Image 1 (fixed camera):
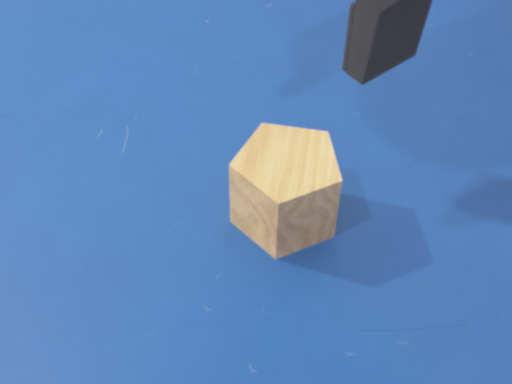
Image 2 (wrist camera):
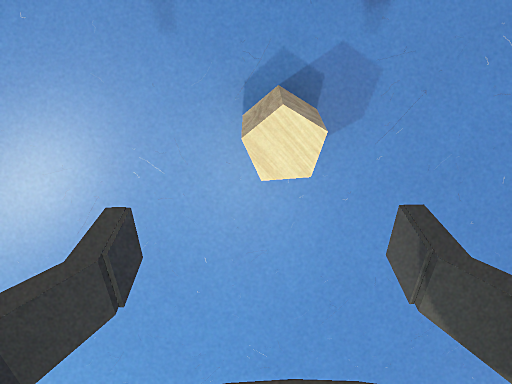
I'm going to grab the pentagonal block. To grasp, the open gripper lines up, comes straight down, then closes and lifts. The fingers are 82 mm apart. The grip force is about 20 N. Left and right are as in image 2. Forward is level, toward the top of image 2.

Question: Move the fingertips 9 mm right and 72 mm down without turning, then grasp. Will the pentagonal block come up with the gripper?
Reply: Yes.
